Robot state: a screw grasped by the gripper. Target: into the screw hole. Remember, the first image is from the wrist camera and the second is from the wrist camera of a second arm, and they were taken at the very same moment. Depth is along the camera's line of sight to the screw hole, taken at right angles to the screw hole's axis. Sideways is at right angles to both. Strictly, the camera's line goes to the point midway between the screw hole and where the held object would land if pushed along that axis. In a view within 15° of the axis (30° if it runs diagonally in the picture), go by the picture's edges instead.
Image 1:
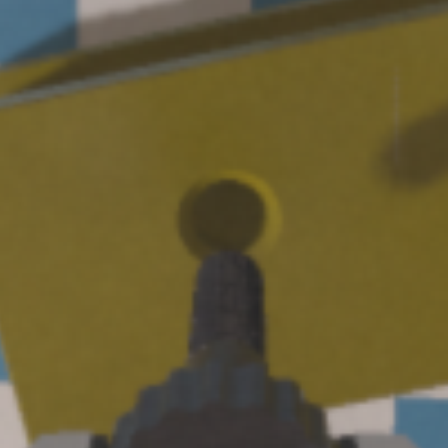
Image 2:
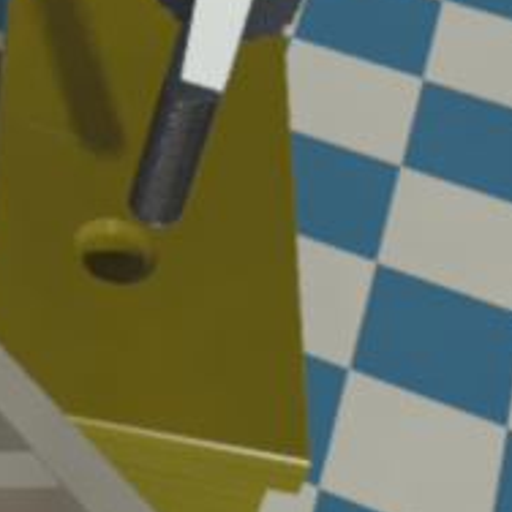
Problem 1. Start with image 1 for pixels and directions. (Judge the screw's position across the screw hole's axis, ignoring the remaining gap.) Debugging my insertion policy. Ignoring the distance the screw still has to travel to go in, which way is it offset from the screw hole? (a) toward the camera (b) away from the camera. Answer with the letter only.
b
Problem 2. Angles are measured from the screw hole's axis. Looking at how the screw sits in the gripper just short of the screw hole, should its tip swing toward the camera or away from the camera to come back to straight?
Its tip should swing 1.6° away from the camera.
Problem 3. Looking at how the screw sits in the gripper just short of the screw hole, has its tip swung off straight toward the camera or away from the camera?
Its tip has swung 1.6° toward the camera.
